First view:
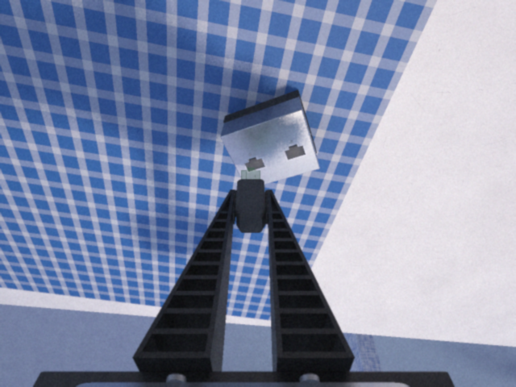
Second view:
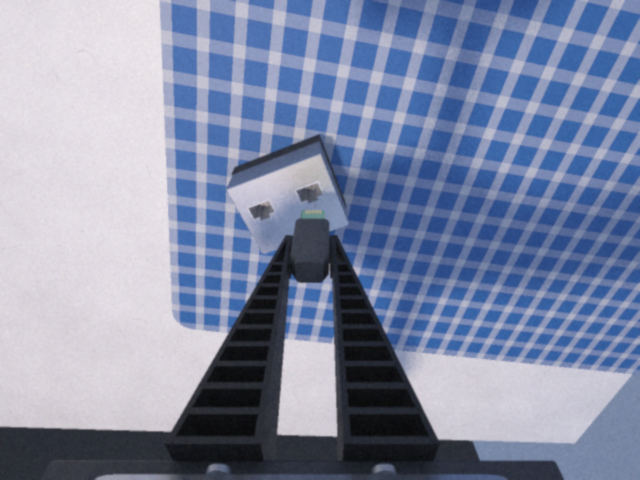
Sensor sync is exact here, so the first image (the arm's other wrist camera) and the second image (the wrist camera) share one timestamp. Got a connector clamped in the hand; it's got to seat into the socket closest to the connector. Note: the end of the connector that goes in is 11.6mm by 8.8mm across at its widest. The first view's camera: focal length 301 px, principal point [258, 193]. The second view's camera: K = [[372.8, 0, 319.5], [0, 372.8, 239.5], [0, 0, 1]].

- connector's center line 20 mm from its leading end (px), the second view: [312, 237]
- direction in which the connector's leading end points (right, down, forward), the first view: [-0.02, -0.61, 0.79]
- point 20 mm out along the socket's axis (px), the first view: [253, 182]
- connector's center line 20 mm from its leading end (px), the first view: [250, 194]
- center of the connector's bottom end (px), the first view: [250, 174]
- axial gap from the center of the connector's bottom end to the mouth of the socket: 17 mm
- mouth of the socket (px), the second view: [309, 192]
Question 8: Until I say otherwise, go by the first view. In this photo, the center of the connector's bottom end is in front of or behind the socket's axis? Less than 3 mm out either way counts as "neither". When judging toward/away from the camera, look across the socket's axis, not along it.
in front
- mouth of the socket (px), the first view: [254, 165]
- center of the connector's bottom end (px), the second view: [313, 215]
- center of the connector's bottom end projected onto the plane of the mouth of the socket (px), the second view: [313, 200]
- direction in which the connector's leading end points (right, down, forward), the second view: [0.02, -0.55, 0.83]
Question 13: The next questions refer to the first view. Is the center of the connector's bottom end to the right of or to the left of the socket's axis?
left
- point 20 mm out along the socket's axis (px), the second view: [309, 209]
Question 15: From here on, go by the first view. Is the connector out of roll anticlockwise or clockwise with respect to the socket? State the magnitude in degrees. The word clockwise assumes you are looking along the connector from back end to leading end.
21° clockwise
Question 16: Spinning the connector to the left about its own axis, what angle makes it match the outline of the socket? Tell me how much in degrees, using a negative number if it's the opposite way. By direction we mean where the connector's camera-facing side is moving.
21
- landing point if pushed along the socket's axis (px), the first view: [252, 159]
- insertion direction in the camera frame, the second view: [-0.03, -0.53, 0.85]
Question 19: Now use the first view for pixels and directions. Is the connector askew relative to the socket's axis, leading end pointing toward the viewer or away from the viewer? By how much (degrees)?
1° away
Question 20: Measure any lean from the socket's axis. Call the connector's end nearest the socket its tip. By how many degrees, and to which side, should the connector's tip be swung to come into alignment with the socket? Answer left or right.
3 degrees, right
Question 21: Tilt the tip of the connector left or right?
Right
